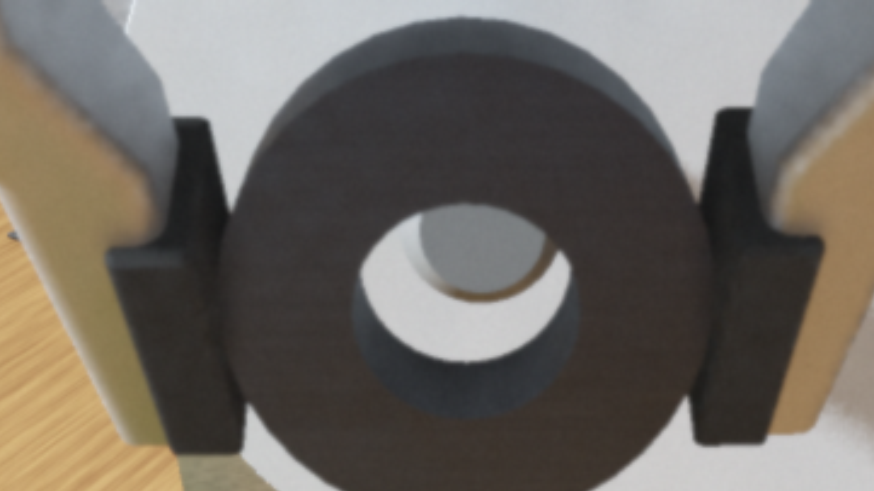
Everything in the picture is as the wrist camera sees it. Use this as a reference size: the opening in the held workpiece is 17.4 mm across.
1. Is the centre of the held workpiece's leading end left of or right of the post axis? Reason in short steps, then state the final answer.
Leading end at [465, 264], post at [482, 232]
Gap along the axis ≈ 9.6 mm
Pushed straight on, it lands at [464, 222]
Its miss has a component of 17.0 px left
Scale that way ≈ 11.23 px/mm
Offset = 17.0 / 11.23 = 1.5 mm
=> left

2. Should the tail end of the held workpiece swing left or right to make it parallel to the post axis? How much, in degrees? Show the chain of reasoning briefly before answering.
Leading end at [465, 264]
10 mm back along its center line: [466, 315]
If it were straight, that would be at [466, 314]
The difference has a component of 0.1 px left
At about 13.05 px/mm, that's 0.1 / 13.05 = 0.0 mm
Its tail end leans asin(0.0 / 10) = 0° that way
=> 0 degrees

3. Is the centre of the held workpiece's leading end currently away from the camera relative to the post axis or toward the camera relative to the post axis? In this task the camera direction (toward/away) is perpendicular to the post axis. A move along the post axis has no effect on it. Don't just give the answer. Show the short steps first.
Leading end at [465, 264], post at [482, 232]
Gap along the axis ≈ 9.6 mm
Pushed straight on, it lands at [464, 222]
Its miss has a component of 10.1 px toward the camera
Scale that way ≈ 11.13 px/mm
Offset = 10.1 / 11.13 = 0.9 mm
=> toward

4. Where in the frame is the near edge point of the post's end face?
[480, 168]

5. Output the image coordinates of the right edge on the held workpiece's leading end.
[693, 256]

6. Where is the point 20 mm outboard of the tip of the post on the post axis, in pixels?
[486, 327]
